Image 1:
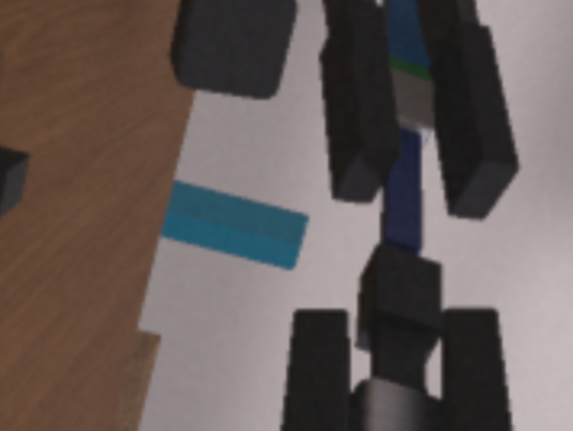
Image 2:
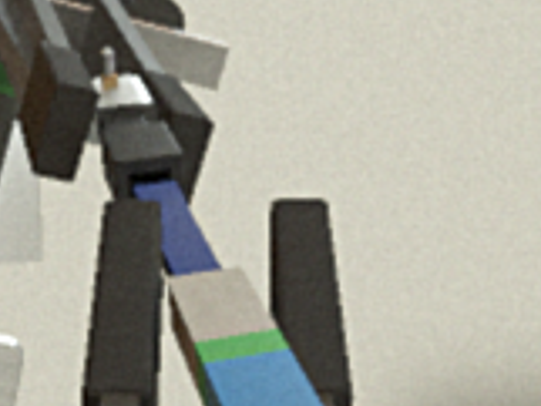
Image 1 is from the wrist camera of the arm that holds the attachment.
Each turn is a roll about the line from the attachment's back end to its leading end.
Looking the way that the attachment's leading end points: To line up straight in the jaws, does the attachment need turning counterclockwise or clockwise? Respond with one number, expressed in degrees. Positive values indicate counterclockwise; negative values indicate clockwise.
22
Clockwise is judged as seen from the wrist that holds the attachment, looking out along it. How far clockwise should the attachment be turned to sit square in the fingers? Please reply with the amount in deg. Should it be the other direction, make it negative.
-22
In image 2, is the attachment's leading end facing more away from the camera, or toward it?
Toward
